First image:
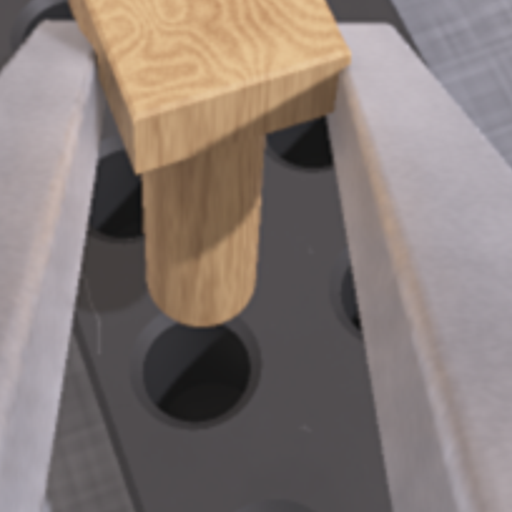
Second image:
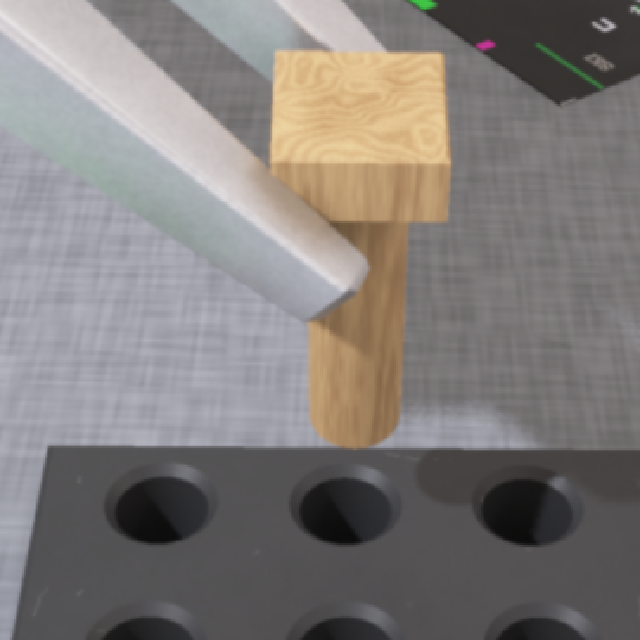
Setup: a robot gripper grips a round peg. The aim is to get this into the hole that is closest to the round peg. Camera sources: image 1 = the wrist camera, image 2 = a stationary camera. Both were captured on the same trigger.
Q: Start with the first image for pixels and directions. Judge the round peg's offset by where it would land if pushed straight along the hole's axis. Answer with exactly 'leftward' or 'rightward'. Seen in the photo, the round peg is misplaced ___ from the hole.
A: rightward
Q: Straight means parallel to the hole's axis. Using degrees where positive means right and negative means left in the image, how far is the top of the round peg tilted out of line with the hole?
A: 6°
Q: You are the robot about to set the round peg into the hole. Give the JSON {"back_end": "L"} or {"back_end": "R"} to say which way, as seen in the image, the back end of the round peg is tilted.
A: {"back_end": "R"}
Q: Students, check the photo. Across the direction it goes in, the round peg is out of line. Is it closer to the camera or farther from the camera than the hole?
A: Farther
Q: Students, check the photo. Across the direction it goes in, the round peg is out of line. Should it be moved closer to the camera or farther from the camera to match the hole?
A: Closer
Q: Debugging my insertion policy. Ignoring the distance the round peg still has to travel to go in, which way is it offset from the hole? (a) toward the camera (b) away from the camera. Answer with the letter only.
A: b
